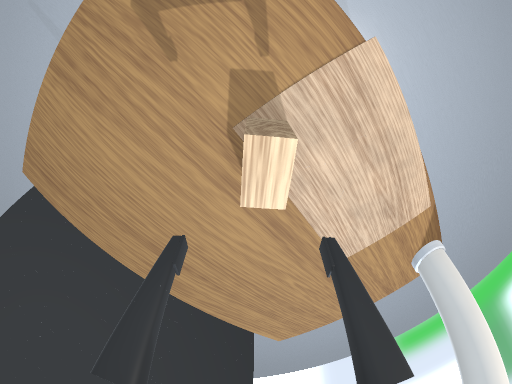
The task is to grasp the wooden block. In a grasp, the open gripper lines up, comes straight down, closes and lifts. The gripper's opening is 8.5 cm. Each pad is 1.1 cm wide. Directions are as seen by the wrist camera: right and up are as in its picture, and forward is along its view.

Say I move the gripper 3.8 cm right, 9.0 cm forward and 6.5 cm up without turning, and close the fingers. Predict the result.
A finger hits the wooden block on the way in.

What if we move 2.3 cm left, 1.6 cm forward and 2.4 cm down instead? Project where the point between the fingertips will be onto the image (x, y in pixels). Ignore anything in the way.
(221, 269)

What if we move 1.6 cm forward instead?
(253, 237)
